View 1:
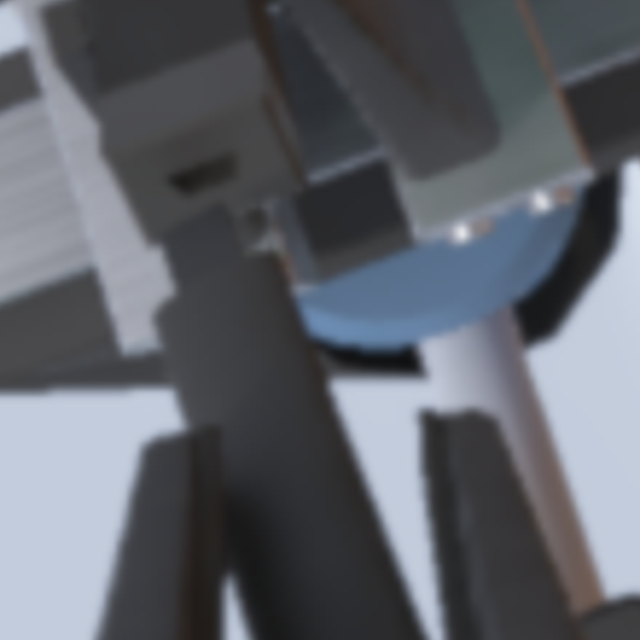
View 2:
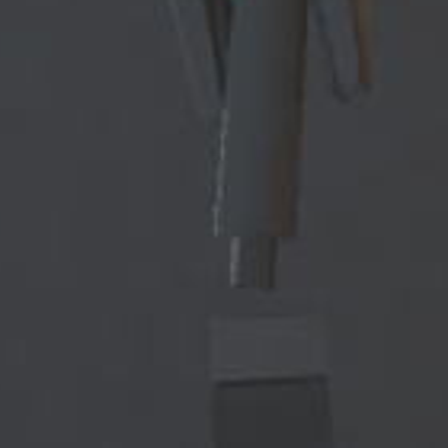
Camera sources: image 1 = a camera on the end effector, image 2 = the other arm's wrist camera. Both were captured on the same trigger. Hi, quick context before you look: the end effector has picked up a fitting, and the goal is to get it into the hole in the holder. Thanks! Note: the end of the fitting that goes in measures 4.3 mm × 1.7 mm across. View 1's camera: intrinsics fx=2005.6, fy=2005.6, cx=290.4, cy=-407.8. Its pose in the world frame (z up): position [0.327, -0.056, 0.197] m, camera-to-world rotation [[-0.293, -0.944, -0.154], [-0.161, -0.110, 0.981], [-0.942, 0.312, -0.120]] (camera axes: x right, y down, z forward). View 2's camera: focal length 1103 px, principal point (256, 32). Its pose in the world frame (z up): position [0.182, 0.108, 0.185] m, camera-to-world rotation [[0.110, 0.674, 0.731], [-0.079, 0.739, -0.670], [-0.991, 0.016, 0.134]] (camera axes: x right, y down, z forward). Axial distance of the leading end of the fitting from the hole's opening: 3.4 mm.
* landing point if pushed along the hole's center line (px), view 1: (189, 188)
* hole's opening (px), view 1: (206, 175)
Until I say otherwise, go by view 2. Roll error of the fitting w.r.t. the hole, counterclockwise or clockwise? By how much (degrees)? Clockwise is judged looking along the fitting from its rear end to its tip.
counterclockwise, 3.7°
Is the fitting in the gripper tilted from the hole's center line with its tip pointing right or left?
left
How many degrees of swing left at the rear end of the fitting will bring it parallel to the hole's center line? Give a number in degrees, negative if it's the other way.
6.8
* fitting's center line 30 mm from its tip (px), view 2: (270, 4)
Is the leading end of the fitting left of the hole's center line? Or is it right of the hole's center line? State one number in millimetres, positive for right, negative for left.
-1.2
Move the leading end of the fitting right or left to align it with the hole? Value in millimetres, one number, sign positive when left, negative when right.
-1.2
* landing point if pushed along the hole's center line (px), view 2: (253, 322)
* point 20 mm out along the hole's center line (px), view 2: (256, 130)
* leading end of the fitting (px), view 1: (195, 226)
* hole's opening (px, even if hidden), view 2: (266, 323)
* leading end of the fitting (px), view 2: (252, 287)
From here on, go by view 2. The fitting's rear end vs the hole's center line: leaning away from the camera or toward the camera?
toward
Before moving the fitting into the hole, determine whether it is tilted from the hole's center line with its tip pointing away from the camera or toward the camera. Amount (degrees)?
away, 5.6°
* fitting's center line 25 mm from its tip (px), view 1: (319, 589)
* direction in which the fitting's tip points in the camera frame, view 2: [-0.07, 0.92, -0.38]
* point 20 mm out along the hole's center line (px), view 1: (244, 430)
